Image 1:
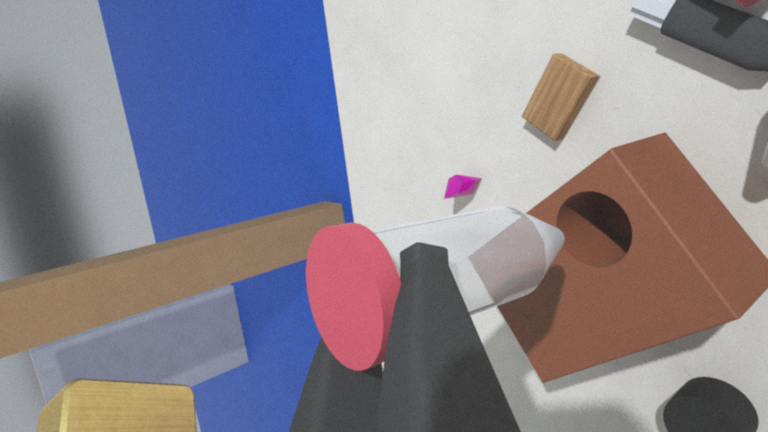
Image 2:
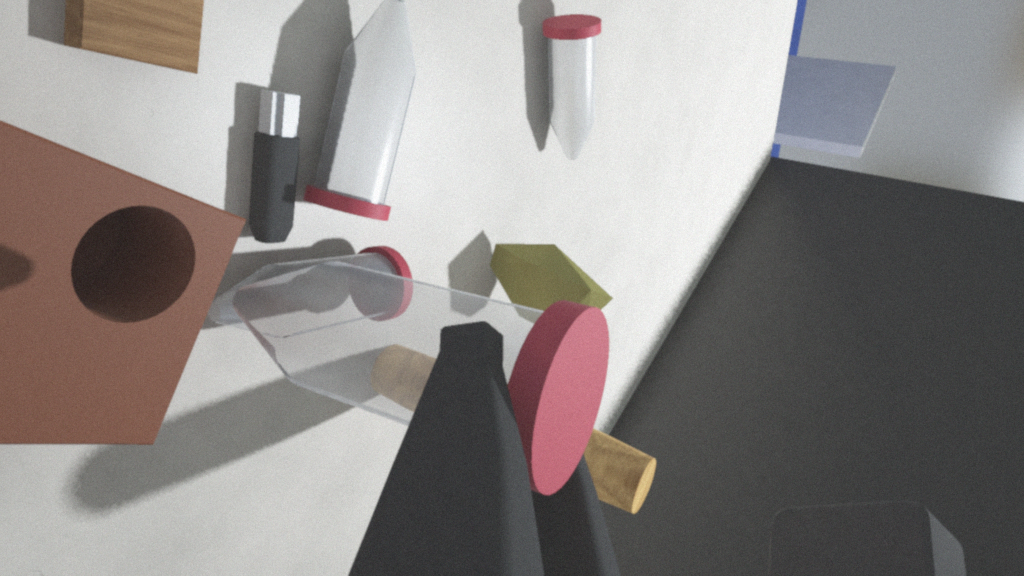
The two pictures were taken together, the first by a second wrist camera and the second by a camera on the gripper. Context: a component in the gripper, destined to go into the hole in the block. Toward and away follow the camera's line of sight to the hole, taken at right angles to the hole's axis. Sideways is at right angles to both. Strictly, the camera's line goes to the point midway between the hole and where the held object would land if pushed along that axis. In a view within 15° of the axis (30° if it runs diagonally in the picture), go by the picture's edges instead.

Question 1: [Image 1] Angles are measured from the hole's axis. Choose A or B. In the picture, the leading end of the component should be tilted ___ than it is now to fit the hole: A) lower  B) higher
B
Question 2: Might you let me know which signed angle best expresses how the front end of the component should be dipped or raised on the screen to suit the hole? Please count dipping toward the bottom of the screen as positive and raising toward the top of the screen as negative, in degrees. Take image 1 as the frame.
-5°
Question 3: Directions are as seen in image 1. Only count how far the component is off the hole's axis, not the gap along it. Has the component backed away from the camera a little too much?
No
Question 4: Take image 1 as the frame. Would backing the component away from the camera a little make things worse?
No
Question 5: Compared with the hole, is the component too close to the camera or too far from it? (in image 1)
Too close
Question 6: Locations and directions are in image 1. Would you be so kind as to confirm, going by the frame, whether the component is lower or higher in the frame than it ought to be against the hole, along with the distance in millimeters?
Higher, 2.9 mm
